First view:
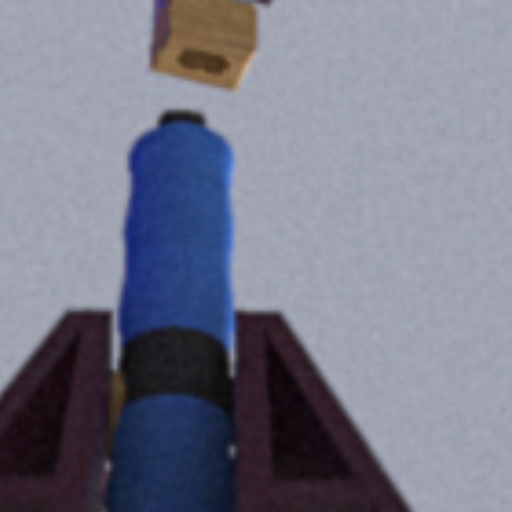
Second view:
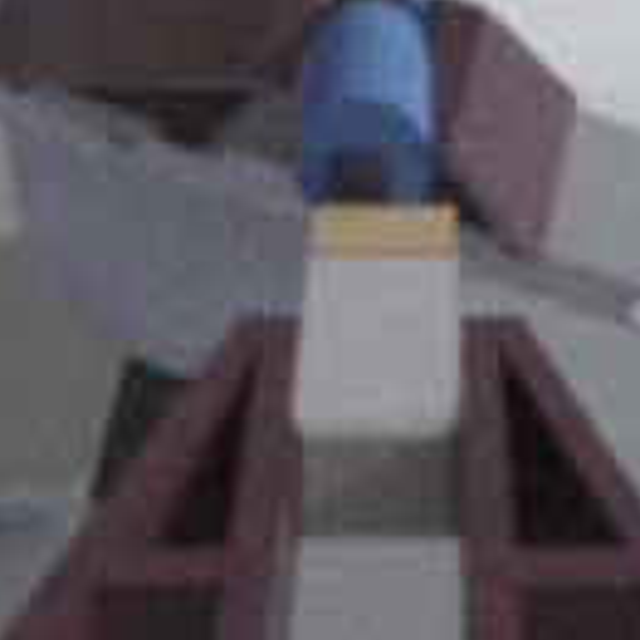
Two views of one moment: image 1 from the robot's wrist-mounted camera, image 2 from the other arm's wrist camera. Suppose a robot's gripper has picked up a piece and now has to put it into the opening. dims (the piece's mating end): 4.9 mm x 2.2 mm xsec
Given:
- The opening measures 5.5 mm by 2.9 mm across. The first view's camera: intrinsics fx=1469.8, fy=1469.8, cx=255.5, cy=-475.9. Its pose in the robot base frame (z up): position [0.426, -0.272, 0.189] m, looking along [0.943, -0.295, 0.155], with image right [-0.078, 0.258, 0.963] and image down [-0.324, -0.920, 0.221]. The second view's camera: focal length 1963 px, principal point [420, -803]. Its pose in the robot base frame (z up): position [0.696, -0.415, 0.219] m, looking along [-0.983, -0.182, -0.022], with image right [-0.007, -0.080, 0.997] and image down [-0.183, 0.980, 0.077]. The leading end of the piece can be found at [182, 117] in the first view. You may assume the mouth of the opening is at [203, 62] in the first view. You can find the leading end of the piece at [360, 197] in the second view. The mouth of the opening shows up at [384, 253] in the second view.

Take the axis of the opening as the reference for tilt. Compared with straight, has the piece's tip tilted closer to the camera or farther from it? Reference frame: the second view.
Closer to the camera.

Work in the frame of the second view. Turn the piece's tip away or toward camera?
away

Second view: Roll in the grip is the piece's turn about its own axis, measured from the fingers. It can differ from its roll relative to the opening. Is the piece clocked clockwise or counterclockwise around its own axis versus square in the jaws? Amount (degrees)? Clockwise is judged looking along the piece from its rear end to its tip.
Clockwise, 4°

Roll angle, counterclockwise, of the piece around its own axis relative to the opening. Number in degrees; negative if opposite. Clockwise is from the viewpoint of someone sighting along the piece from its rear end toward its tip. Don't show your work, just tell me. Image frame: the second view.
+14

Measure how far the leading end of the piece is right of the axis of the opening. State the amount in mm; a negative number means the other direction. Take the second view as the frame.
-1.9

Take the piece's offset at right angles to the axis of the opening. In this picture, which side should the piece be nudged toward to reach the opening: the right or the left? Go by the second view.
It should be nudged toward the right.

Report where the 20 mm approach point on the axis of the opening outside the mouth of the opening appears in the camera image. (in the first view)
[197, 238]

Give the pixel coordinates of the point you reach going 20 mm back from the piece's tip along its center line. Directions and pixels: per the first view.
[176, 305]

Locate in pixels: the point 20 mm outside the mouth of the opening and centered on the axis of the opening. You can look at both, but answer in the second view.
[389, 116]

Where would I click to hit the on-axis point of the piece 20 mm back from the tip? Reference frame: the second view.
[367, 80]

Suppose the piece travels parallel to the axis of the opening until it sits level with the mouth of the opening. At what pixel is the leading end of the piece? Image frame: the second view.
[357, 249]

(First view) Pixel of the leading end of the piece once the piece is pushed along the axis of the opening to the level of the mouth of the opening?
[185, 59]
